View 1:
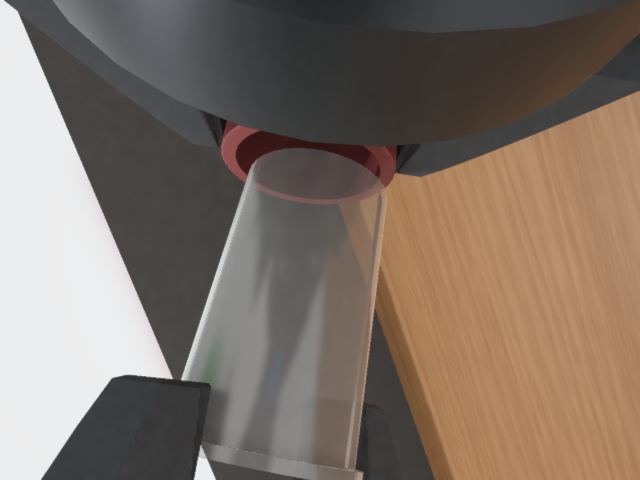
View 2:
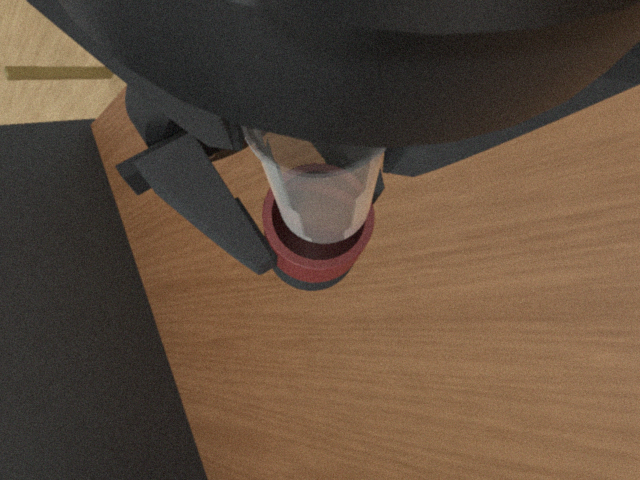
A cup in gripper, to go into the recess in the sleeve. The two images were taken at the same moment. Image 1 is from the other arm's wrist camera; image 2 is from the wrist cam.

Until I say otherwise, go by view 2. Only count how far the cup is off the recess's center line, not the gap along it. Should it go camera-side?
Yes.
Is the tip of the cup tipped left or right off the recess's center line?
right
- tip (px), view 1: x=317, y=191
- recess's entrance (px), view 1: x=307, y=168
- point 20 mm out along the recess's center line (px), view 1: x=297, y=246
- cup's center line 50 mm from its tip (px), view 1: x=267, y=419
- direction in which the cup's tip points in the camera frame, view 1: [0.18, -0.89, 0.42]
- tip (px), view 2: x=324, y=200
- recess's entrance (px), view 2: x=319, y=214
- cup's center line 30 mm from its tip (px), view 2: x=322, y=160
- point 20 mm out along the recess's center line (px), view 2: x=323, y=193
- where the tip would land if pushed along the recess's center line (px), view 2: x=322, y=206
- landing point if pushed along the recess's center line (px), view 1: x=320, y=166
